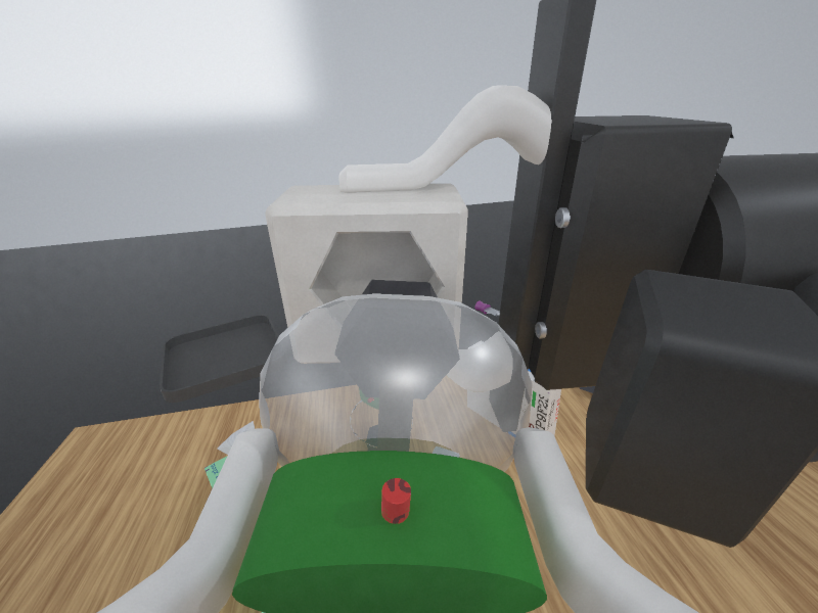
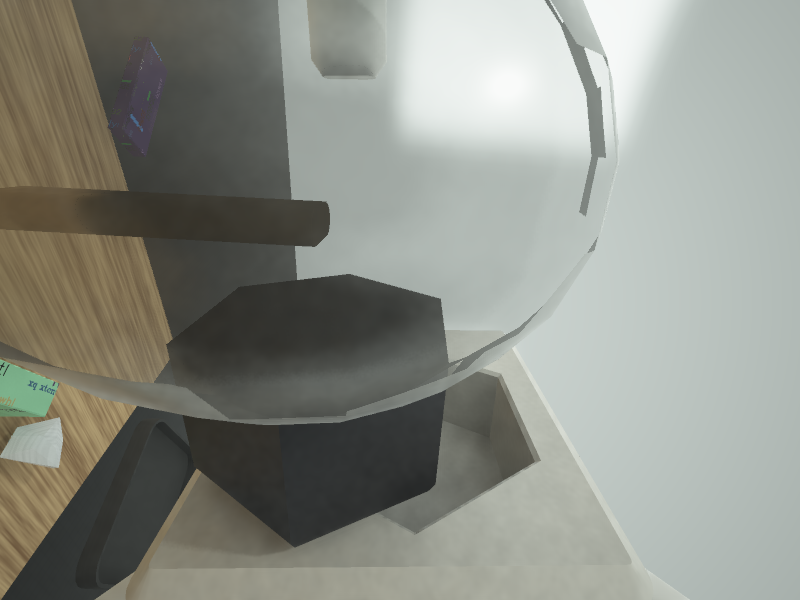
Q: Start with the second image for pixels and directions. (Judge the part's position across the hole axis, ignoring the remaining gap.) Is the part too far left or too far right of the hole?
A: left
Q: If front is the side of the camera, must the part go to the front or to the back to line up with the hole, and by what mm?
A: To the back, 4.5 mm.
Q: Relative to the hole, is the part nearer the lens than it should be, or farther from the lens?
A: Nearer
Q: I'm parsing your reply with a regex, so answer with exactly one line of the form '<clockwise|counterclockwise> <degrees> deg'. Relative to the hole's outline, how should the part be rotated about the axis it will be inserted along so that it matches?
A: counterclockwise 4 deg
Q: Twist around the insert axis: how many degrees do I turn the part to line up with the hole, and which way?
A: 4°, counterclockwise
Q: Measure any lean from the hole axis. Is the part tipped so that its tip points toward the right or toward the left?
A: Its tip points toward the left.
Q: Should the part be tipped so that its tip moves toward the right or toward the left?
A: Its tip should move toward the right.
